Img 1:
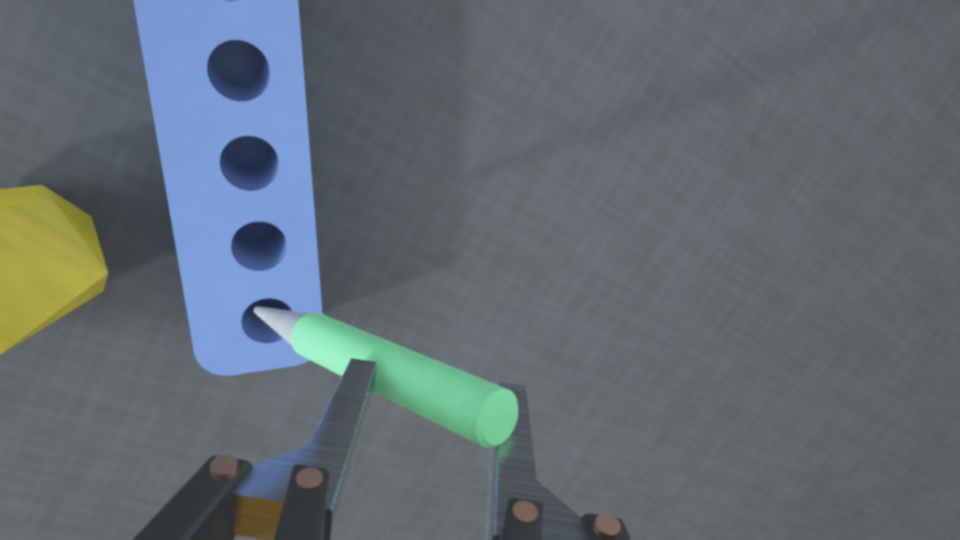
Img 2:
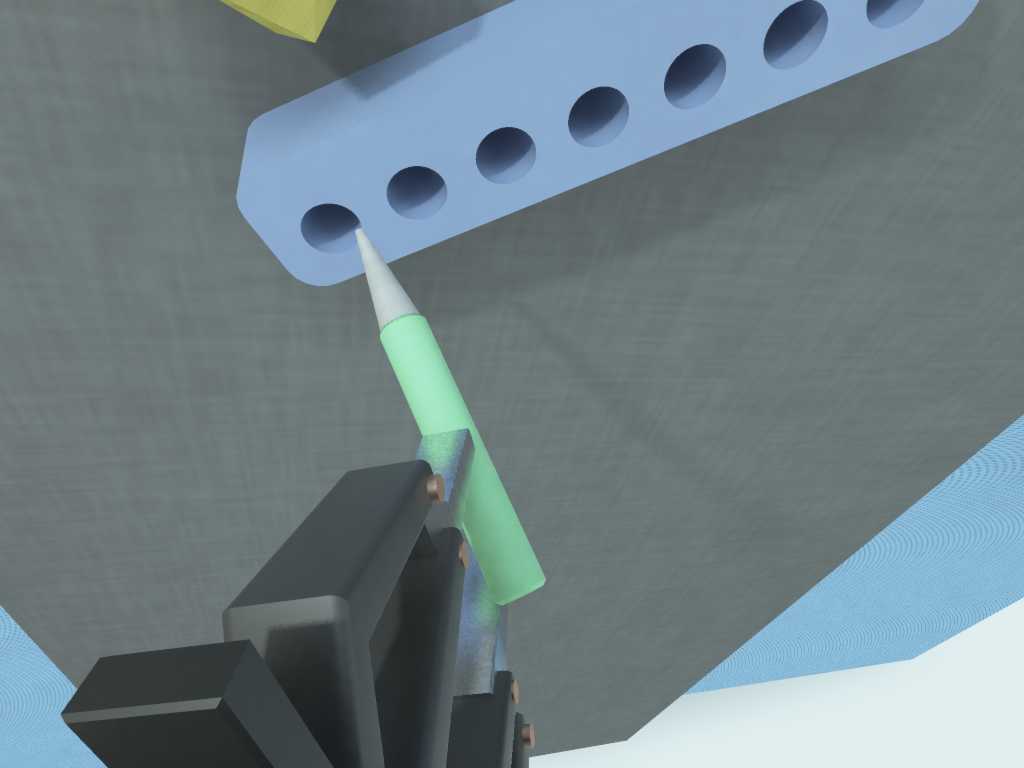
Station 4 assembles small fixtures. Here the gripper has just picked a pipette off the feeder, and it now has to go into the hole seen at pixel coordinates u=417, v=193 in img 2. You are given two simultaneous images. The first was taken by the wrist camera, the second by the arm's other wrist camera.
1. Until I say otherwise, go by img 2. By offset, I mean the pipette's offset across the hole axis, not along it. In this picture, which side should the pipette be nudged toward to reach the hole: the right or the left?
It should be nudged toward the right.
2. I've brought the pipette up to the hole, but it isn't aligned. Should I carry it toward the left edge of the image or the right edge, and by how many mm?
The right edge, 16.3 mm
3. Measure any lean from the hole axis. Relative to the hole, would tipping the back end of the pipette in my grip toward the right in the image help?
No
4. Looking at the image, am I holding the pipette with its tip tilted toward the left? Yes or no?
Yes
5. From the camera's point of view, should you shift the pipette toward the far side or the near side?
The near side
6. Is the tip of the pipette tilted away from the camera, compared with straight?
No
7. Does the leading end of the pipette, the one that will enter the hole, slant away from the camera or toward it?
toward
